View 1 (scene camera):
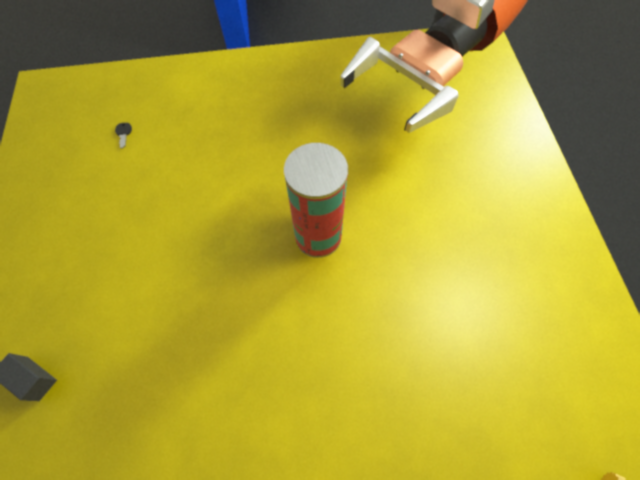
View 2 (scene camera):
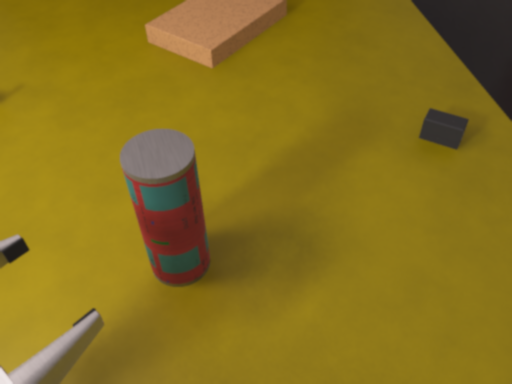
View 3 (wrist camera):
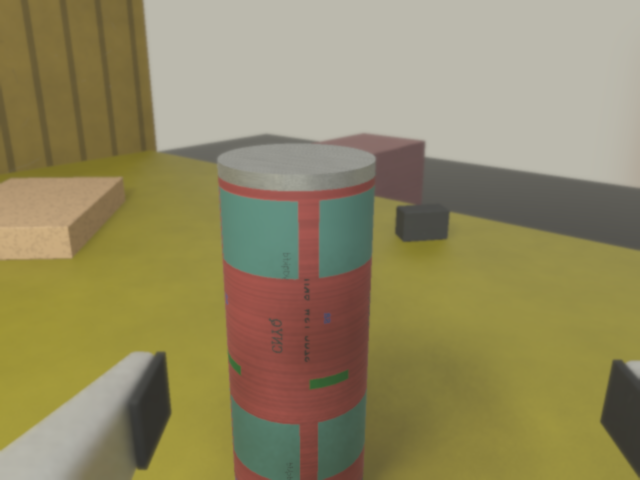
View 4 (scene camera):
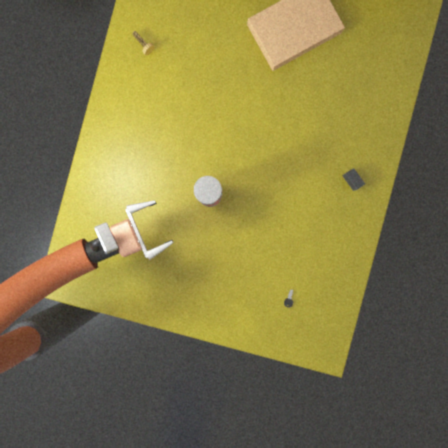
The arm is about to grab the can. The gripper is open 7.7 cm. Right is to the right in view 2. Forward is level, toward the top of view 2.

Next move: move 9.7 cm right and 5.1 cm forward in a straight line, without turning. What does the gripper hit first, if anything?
The can
